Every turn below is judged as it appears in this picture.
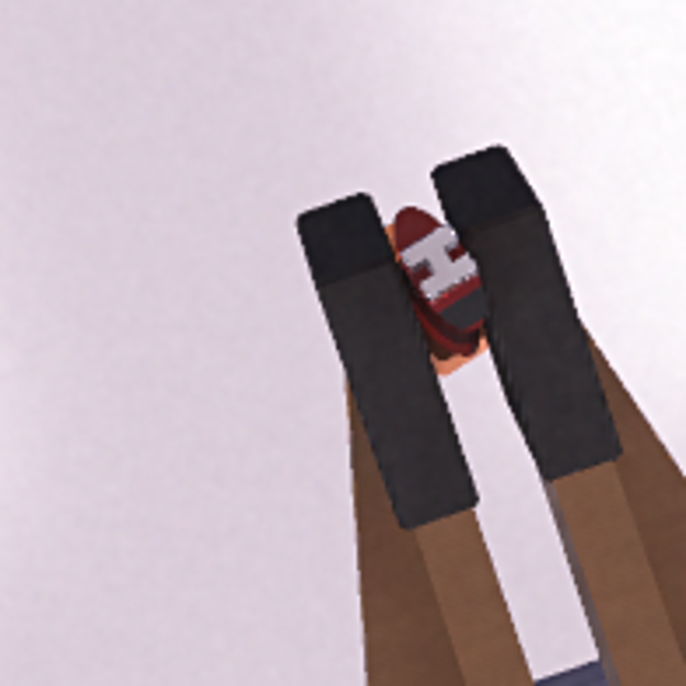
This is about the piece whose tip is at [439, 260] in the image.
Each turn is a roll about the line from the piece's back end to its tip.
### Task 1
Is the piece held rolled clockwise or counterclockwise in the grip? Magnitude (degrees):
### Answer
counterclockwise, 13 degrees
